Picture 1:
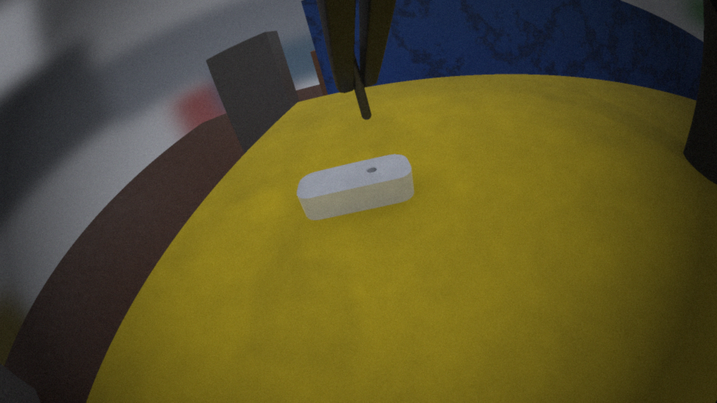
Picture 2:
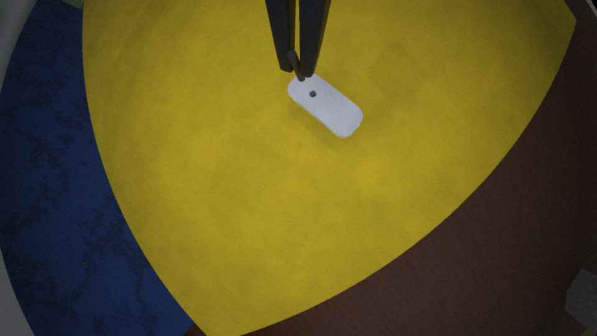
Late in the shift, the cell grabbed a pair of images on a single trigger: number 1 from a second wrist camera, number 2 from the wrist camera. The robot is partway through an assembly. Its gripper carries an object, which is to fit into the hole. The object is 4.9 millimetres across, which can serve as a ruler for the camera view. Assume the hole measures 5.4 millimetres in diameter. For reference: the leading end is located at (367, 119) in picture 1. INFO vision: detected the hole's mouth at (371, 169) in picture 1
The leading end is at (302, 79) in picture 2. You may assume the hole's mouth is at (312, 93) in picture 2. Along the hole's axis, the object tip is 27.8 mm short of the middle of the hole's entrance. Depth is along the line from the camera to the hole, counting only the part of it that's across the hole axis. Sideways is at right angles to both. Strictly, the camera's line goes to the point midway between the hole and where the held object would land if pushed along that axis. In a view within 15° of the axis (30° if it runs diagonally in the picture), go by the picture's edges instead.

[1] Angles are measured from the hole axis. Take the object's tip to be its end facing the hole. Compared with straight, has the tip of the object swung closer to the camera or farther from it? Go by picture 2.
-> farther
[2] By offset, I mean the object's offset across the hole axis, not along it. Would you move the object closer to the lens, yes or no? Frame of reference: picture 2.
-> Yes
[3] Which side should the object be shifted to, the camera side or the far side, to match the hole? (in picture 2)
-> The camera side, 2.5 mm.
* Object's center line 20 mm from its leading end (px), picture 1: (357, 81)
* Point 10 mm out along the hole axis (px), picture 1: (368, 153)
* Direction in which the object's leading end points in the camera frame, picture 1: [0.26, 0.76, 0.60]
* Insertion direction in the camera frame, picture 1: [0.23, 0.77, 0.60]
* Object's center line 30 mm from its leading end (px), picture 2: (294, 59)
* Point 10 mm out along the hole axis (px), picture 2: (311, 89)
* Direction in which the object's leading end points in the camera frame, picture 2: [0.16, -0.07, 0.98]
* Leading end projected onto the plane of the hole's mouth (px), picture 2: (307, 92)
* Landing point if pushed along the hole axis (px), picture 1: (377, 166)
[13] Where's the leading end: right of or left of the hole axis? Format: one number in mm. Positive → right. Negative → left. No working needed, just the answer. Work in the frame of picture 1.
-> +3.6
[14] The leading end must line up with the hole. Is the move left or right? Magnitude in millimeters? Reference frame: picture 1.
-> Left, 3.6 mm
